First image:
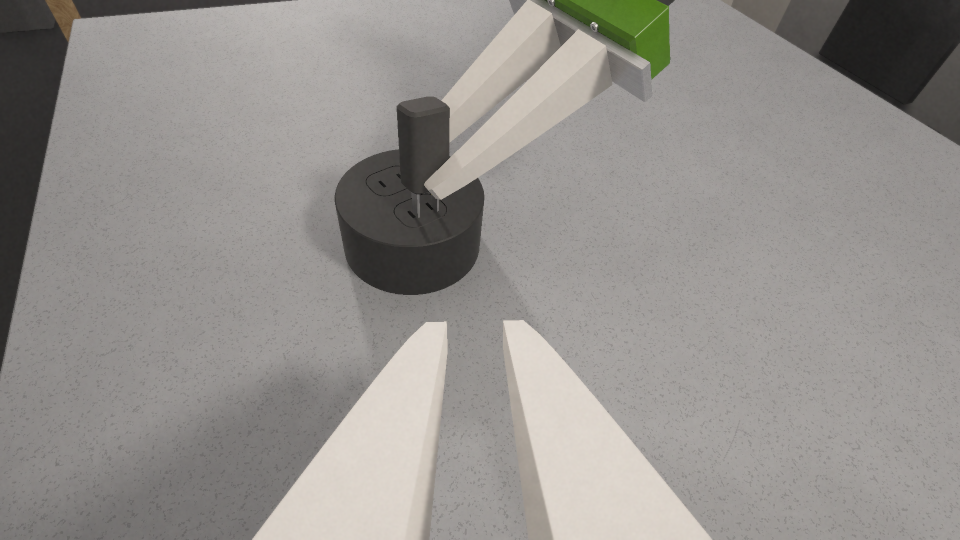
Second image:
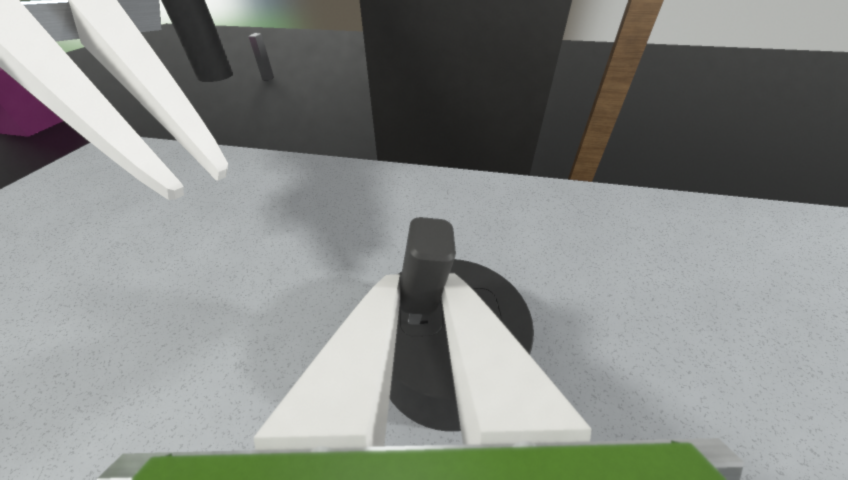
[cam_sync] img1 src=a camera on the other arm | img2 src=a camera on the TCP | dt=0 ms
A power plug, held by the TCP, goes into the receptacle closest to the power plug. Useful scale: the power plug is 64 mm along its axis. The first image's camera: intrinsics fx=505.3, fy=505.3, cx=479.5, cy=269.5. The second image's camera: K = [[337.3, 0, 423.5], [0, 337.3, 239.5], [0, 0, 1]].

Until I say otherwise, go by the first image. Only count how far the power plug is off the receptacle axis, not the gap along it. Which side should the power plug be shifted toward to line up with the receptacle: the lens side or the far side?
the far side
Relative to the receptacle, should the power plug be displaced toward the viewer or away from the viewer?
Away from the viewer
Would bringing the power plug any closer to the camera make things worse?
Yes
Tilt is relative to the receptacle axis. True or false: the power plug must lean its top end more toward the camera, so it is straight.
True
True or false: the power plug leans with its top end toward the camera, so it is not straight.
False
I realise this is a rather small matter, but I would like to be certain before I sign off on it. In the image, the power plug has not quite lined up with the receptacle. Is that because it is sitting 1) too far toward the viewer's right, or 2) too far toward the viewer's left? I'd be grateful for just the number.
1
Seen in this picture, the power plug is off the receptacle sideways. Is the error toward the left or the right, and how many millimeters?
Toward the right, 3.0 mm
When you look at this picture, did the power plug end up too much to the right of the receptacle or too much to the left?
right
